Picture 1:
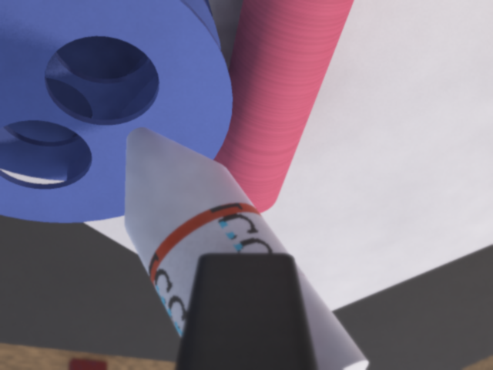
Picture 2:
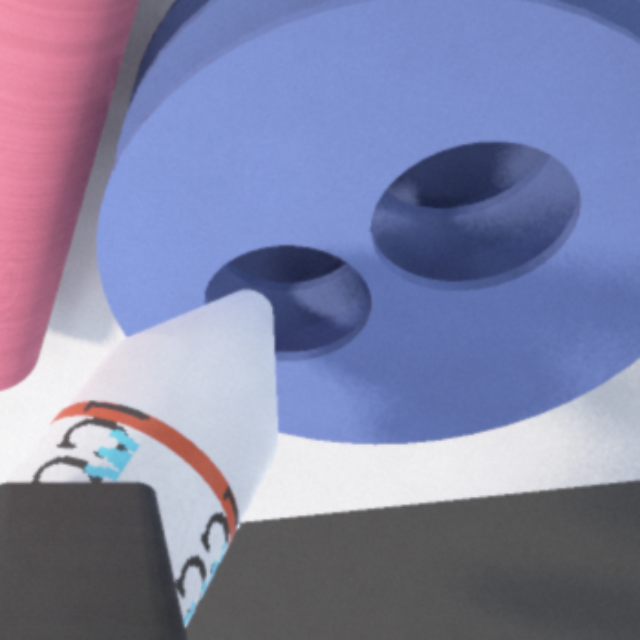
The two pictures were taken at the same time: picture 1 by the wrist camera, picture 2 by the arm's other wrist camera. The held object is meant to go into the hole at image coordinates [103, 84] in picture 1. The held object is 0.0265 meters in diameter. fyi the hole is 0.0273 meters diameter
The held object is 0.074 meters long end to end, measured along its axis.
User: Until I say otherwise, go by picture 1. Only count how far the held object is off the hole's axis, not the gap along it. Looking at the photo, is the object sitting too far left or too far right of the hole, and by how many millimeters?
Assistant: Too far right, 8.0 mm
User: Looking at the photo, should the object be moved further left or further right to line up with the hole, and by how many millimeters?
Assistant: Further left, 8.0 mm
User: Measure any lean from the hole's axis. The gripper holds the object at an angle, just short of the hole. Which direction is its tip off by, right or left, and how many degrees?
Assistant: Left, 20 degrees
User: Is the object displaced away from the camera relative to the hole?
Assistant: Yes
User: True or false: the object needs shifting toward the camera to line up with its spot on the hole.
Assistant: True
